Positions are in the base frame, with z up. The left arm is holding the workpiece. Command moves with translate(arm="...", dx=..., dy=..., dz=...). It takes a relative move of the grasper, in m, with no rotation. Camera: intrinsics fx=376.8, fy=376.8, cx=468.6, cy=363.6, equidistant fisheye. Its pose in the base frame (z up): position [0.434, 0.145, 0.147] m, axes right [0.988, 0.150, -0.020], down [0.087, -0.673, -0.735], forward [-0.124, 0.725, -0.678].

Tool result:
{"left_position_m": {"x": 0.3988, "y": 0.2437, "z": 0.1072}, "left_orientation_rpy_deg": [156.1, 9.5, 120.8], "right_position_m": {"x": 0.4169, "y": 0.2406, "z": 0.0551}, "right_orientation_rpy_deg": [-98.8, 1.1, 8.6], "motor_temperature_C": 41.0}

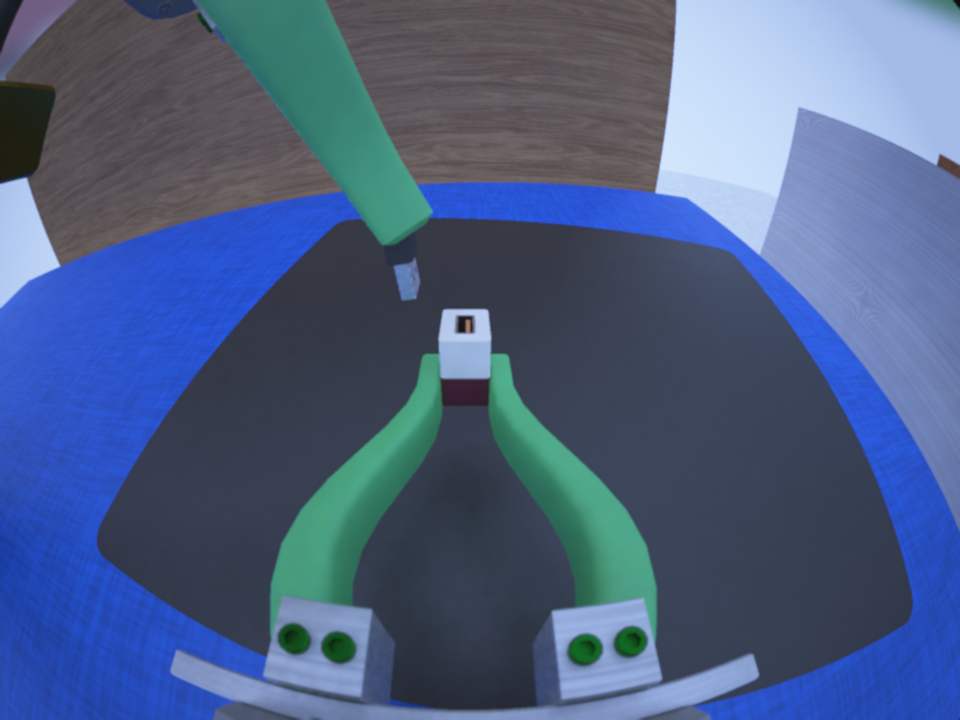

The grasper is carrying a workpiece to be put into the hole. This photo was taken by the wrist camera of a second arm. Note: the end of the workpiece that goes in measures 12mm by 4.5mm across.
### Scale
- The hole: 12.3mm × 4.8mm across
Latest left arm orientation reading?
[156.1, 9.5, 120.8]
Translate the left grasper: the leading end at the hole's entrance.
translate(arm="left", dx=0.0172, dy=-0.0021, dz=-0.0099)
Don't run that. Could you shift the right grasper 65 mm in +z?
translate(arm="right", dx=0.0000, dy=0.0000, dz=0.0650)
